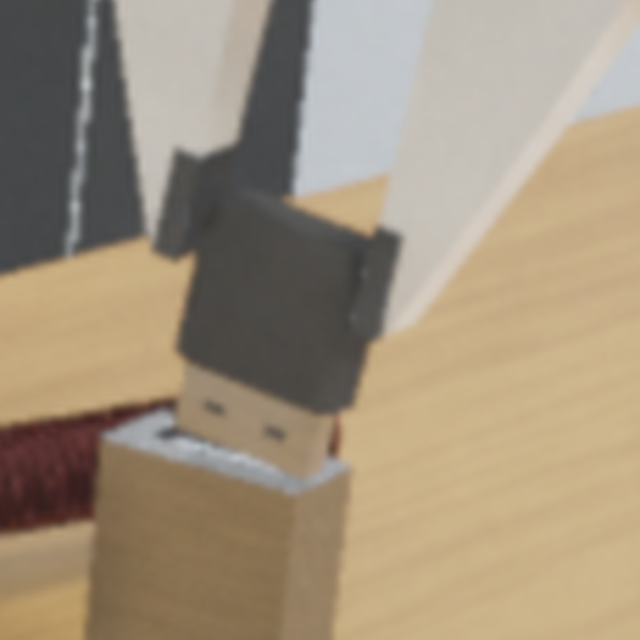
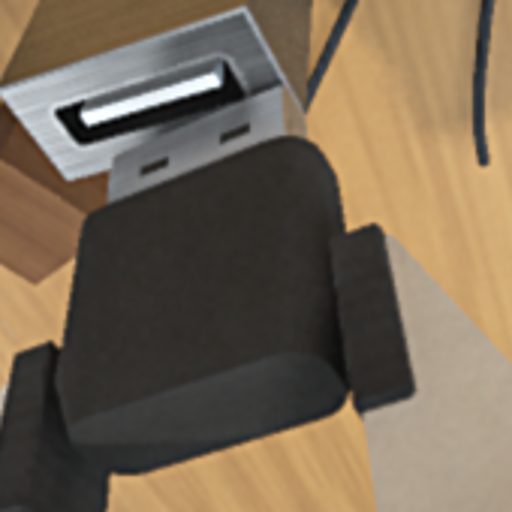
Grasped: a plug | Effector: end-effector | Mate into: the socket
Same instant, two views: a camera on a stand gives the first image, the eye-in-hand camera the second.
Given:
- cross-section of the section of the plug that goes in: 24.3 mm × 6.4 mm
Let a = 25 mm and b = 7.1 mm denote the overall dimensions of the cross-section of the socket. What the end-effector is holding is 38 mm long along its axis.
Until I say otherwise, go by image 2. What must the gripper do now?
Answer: Swing the plug's tail end 6° left and 5° farther from the camera, pivoting on its leading end. Turn it 2° clockwise, as seen from its tail end. Move the plug 8.2 mm left. Then push it straight in.
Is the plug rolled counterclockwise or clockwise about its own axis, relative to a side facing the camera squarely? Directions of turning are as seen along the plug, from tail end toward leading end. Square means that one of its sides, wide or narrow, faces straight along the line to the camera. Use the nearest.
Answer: counterclockwise
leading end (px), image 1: [246, 448]
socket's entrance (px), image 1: [227, 449]
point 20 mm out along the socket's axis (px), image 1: [240, 327]
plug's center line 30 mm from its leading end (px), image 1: [289, 270]
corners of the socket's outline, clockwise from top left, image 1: [147, 435], [171, 425], [307, 463], [284, 474]
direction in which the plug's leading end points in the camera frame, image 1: [-0.16, 0.89, 0.42]
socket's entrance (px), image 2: [147, 104]
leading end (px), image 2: [207, 138]
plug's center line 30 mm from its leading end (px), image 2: [206, 340]
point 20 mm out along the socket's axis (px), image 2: [114, 225]
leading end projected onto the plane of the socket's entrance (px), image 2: [210, 121]
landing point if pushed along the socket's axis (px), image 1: [244, 467]
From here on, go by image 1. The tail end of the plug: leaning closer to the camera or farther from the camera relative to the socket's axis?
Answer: closer
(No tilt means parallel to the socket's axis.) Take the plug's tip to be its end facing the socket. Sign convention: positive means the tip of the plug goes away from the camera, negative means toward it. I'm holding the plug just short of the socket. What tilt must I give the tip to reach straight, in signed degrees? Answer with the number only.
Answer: -4
